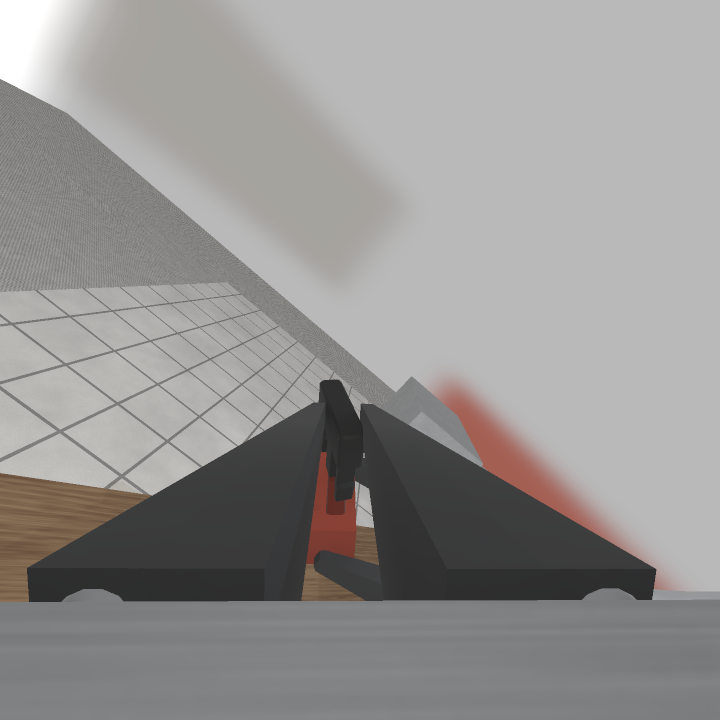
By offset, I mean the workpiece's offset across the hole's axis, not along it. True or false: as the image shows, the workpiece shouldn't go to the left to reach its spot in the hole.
True
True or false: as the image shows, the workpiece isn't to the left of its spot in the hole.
False
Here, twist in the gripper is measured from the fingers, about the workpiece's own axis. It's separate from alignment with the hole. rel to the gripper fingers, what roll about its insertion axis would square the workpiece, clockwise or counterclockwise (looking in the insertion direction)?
clockwise
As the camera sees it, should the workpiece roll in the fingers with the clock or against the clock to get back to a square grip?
with the clock
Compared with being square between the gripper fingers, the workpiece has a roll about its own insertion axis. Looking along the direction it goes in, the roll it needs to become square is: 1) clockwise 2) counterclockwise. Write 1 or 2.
1
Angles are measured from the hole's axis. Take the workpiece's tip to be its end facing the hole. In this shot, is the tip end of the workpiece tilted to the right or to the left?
It's tilted to the left.
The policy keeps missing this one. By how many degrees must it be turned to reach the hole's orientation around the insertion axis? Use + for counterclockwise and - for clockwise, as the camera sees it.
-15°
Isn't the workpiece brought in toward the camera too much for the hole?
Yes
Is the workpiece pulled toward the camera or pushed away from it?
pulled
